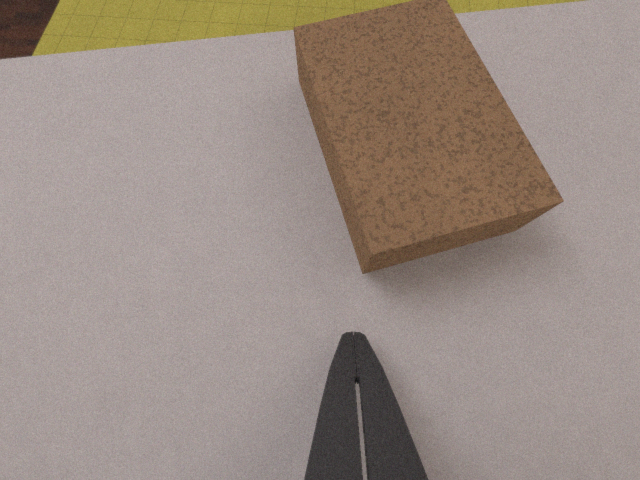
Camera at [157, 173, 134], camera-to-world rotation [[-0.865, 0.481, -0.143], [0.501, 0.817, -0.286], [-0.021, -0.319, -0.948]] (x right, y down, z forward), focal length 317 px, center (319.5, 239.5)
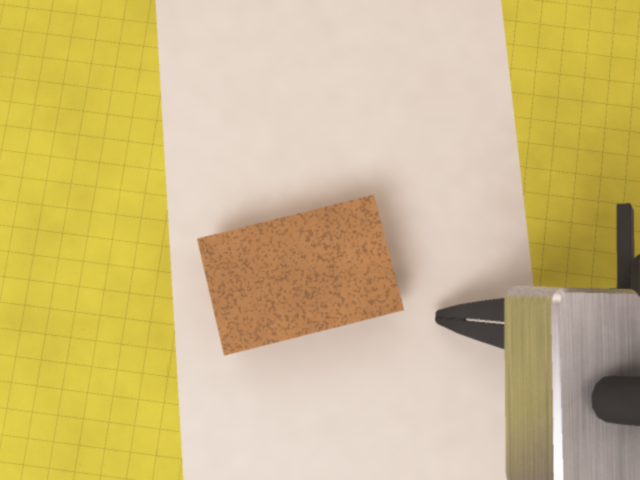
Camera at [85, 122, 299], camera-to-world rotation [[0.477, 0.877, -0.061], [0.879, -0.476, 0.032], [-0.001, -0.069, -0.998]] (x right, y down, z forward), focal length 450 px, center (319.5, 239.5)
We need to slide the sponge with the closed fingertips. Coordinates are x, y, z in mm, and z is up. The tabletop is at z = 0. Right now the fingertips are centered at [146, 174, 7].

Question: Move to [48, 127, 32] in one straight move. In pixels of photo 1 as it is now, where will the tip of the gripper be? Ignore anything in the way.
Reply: [506, 94]

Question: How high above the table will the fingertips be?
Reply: 32 mm

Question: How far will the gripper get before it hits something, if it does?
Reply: About 34 mm
